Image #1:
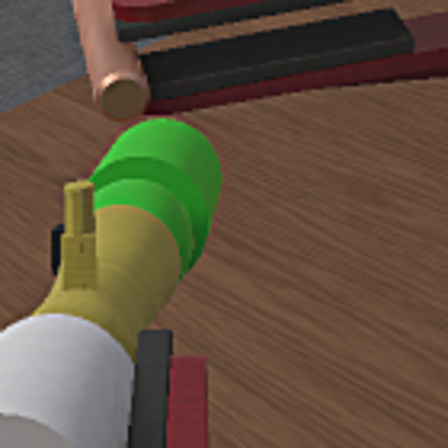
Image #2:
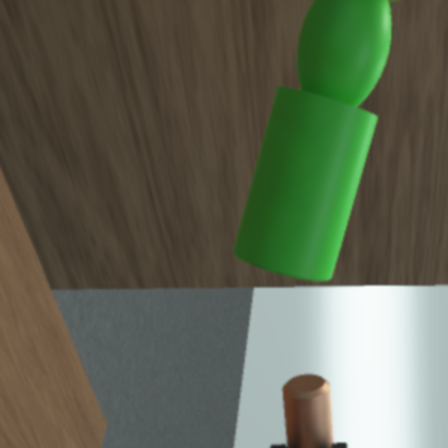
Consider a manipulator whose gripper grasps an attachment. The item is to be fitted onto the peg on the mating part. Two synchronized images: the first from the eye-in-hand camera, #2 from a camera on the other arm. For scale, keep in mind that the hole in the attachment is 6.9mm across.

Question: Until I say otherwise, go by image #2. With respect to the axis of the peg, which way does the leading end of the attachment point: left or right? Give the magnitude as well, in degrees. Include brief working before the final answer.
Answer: Leading end at (281, 266)
30 mm back along its center line: (349, 25)
If it were straight, that would be at (260, 7)
The difference has a component of 88.9 px right
At about 8.84 px/mm, that's 88.9 / 8.84 = 10.1 mm
Its tail end leans asin(10.1 / 30) = 20° that way, so its leading end points left
=> Left, 20°

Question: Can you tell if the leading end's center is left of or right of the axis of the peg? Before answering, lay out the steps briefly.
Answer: Leading end at (281, 266), peg at (305, 382)
Gap along the axis ≈ 17.1 mm
Pushed straight on, it lands at (292, 390)
Its miss has a component of 14.4 px left
Scale that way ≈ 7.71 px/mm
Offset = 14.4 / 7.71 = 1.9 mm
=> Left

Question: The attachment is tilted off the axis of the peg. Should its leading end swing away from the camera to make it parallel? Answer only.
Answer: Yes

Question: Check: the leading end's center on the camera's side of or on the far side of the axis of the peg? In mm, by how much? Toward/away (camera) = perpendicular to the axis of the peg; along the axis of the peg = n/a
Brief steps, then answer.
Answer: Image #2: leading end at (281, 266), peg at (305, 382)
Image #1: leading end at (163, 176), peg at (123, 98)
Let g be the gap along the axis, d the offset away from image #2's camera, and s the offset to the right in image #2
s ≈ -1.9 mm
In image #2 it looks 14.3 mm out along the axis: 0.89 g + 0.46 d + 0.01 s = 14.3
In image #1 it looks 1.8 mm across the axis (right is positive): -1.0 d - 0.07 s = 1.8
Solving: g = 17.0 mm, d = -1.7 mm
=> Camera's side, 1.7 mm
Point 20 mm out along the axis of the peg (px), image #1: (146, 180)
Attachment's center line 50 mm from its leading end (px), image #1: (93, 320)
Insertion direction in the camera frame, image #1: [-0.16, -0.32, 0.93]
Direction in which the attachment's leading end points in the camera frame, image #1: [0.08, -0.05, 1.00]
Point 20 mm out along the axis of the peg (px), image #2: (295, 238)
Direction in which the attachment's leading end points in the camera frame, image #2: [-0.28, 0.95, 0.10]
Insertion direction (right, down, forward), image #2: [0.03, 0.95, 0.31]
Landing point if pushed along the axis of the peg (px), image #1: (142, 107)

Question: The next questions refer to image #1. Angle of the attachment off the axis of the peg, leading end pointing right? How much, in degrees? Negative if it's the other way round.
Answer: 9

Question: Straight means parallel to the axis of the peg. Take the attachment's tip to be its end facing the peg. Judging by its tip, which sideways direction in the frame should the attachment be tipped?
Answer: Left
